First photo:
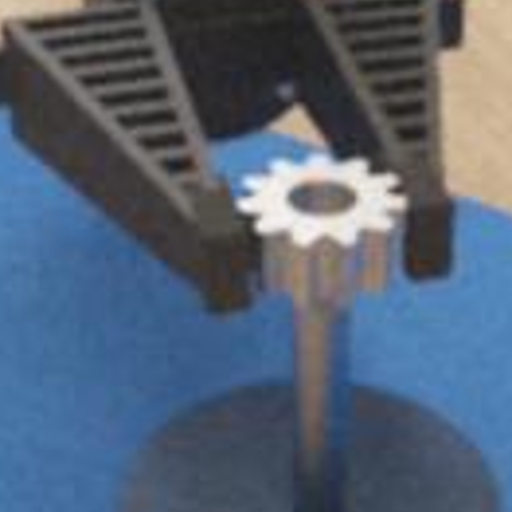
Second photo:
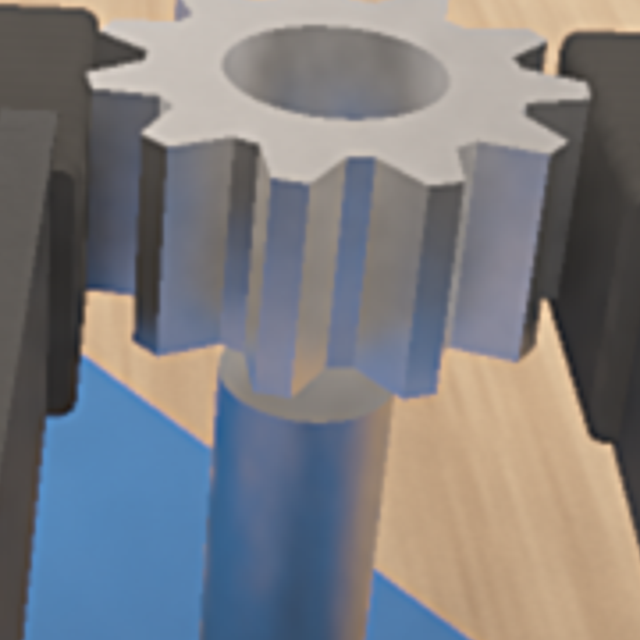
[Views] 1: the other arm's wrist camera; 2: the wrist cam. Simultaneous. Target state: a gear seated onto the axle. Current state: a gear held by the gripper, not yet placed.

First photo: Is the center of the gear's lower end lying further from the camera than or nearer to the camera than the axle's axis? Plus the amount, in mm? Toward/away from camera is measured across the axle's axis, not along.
0.0 mm
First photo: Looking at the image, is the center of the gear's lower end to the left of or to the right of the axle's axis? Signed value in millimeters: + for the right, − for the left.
0.0
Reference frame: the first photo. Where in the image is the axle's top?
(321, 296)
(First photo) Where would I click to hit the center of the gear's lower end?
(321, 261)
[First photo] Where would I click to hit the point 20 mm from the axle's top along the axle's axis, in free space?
(321, 209)
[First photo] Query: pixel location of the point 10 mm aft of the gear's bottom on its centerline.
(321, 217)
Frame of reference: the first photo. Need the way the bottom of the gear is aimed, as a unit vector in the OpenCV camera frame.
[0.00, 0.81, 0.59]
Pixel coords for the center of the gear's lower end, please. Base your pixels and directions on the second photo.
(316, 268)
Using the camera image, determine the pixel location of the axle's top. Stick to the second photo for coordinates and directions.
(306, 371)
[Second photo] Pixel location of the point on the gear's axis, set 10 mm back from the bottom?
(329, 132)
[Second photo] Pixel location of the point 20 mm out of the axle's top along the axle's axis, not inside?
(332, 106)
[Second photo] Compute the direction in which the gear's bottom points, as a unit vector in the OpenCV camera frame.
[-0.03, 0.89, 0.46]
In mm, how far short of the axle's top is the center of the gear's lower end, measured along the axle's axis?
8.1 mm
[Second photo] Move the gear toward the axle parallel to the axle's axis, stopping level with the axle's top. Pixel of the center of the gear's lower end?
(307, 371)
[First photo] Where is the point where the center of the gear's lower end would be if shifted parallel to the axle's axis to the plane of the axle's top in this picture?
(321, 296)
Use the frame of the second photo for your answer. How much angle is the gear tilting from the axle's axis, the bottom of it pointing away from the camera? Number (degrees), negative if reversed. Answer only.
0
